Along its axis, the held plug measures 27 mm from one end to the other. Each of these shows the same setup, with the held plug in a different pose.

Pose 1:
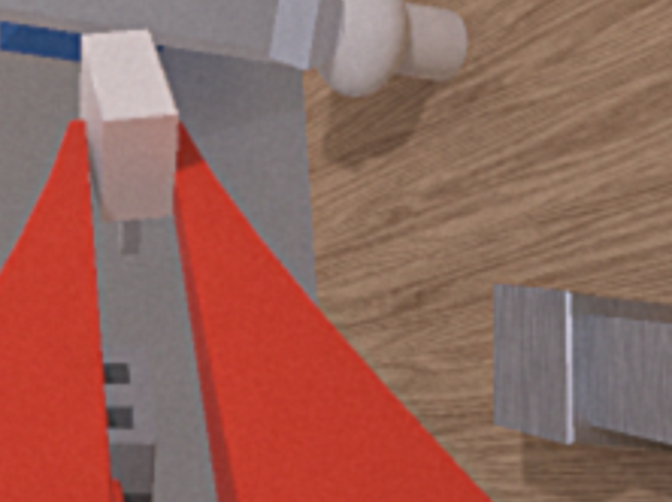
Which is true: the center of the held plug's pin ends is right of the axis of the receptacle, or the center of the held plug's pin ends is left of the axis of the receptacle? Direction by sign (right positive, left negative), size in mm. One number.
-0.2

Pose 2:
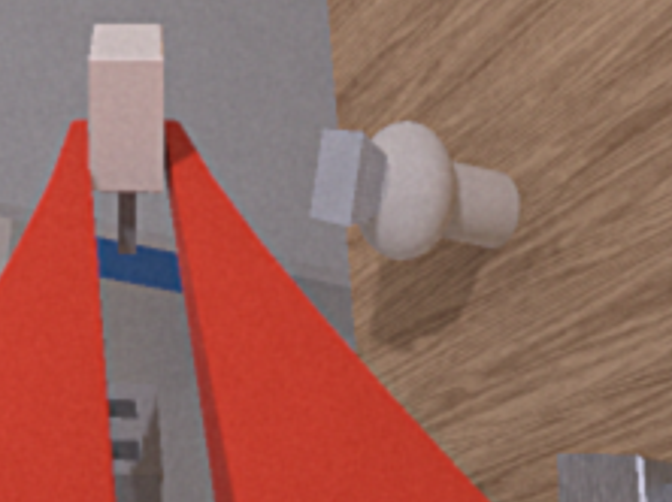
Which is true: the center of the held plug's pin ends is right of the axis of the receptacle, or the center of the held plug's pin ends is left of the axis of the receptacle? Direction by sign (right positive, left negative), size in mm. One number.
-0.1

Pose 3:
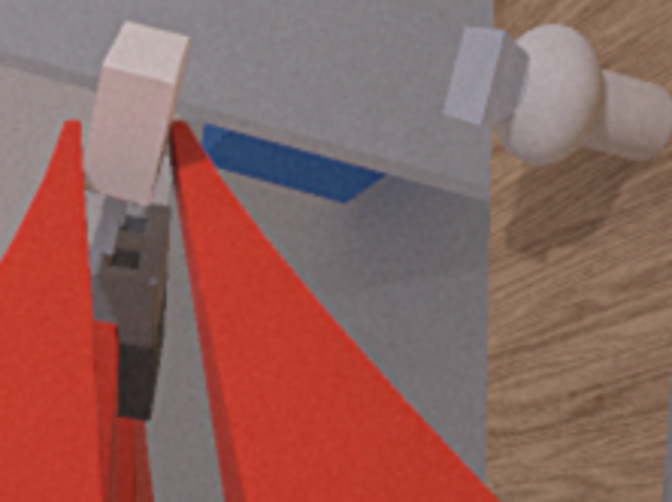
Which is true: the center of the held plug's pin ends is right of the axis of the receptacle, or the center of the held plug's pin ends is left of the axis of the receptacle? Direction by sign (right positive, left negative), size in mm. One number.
-2.6

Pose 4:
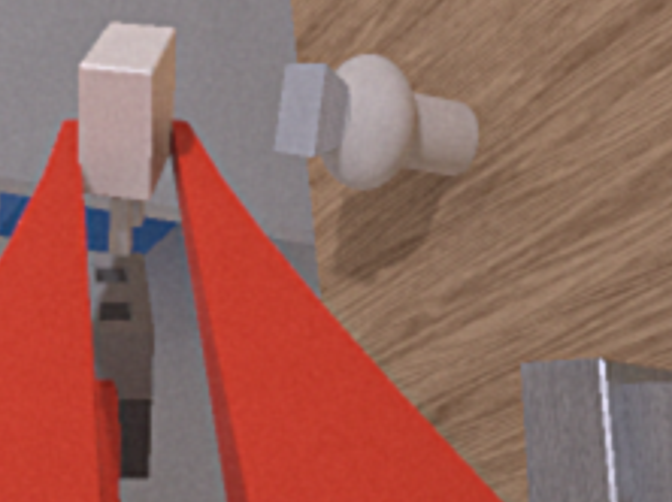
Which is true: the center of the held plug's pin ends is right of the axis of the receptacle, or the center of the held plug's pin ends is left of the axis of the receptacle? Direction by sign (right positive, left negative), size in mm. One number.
1.7

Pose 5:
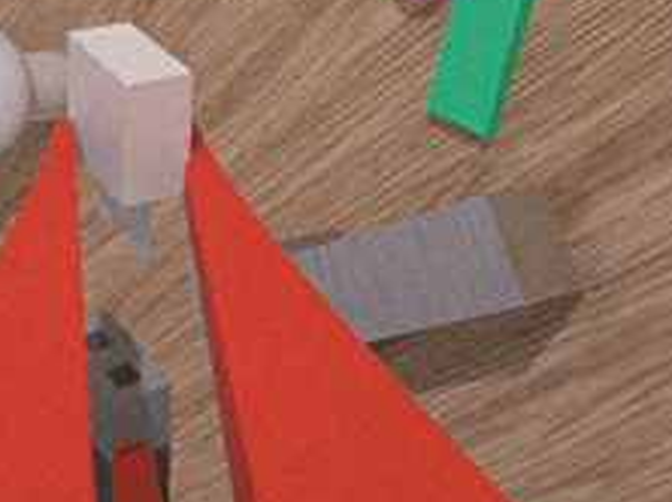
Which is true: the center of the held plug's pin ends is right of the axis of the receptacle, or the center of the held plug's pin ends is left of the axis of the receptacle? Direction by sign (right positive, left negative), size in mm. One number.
2.3

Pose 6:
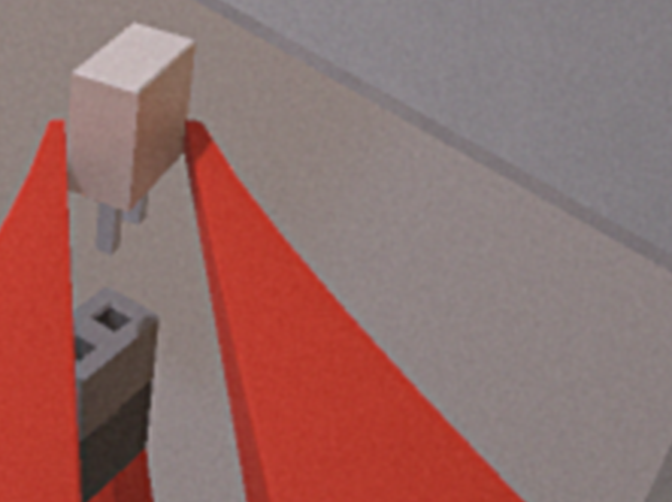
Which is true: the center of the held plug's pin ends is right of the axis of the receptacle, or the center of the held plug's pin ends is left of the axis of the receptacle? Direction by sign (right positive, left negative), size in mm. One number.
2.5

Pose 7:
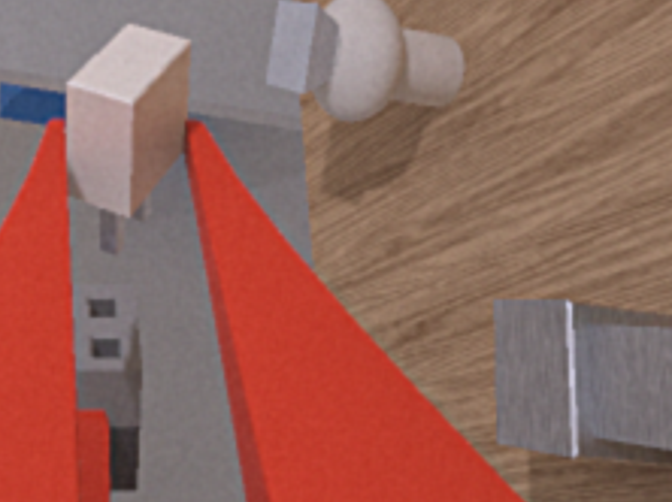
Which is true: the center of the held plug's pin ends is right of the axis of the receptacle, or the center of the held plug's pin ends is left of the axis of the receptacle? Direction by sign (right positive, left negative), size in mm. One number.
2.6

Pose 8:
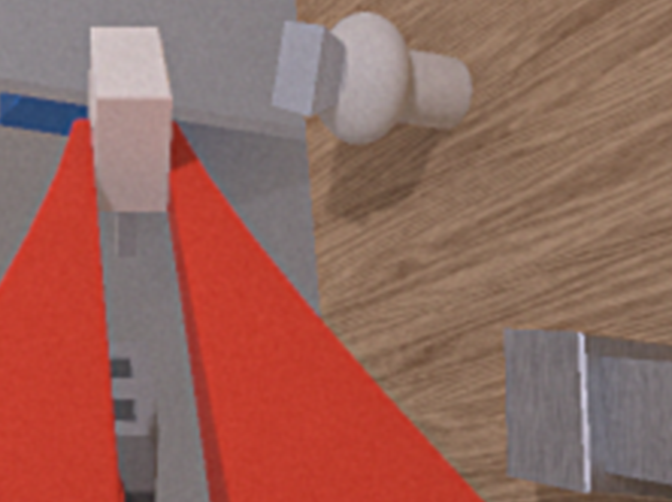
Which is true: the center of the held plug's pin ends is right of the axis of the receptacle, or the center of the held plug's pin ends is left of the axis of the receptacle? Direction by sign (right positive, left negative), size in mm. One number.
0.0
